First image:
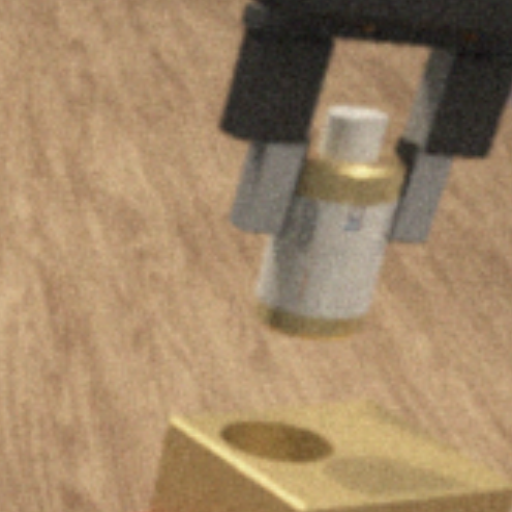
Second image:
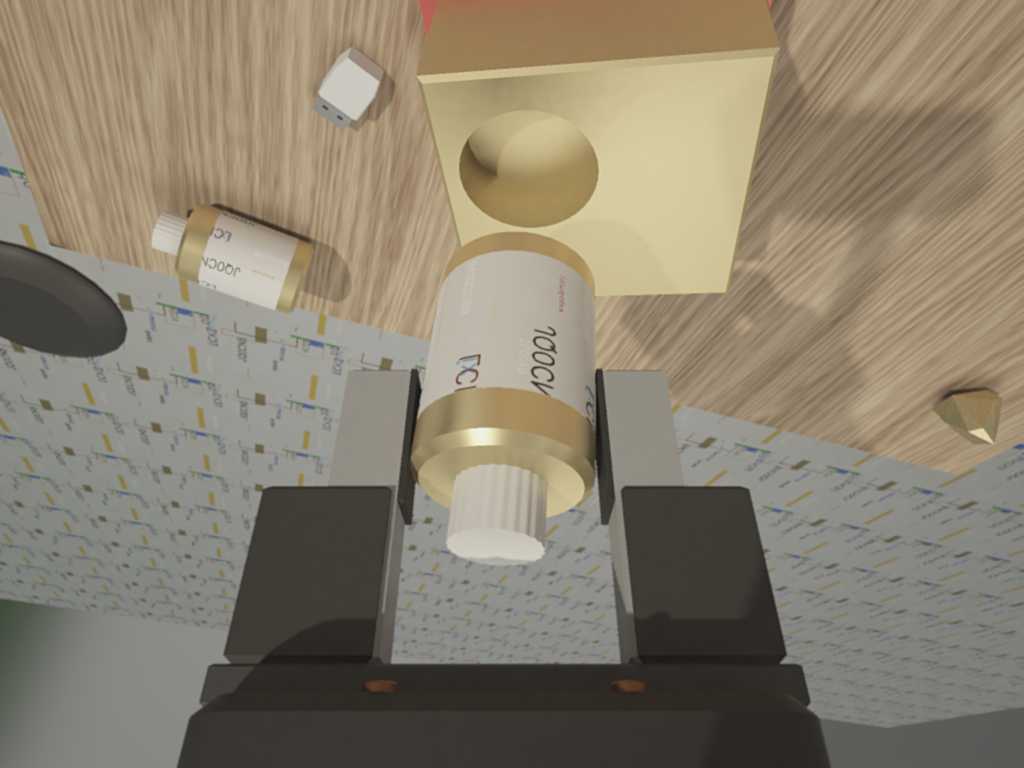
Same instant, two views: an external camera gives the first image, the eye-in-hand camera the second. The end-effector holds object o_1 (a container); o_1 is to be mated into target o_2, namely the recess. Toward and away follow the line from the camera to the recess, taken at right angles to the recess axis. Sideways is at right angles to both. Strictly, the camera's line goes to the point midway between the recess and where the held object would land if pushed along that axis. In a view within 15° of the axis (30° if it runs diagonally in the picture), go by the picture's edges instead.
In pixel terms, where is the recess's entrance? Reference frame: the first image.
[276, 441]

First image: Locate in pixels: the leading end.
[306, 324]

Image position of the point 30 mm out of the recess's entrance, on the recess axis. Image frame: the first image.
[298, 353]

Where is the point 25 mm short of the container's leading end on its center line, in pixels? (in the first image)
[325, 245]

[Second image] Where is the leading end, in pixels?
[519, 283]

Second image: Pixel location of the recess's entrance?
[528, 174]

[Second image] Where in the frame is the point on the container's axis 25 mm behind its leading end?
[511, 369]

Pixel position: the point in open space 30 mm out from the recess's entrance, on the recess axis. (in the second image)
[521, 253]

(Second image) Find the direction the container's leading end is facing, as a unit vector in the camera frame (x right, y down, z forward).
[0.07, -0.81, 0.58]

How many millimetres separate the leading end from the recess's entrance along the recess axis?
39.4 mm

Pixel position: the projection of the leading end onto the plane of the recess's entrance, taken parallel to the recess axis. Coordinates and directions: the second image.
[528, 175]

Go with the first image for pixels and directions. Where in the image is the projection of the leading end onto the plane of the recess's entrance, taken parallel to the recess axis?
[277, 441]
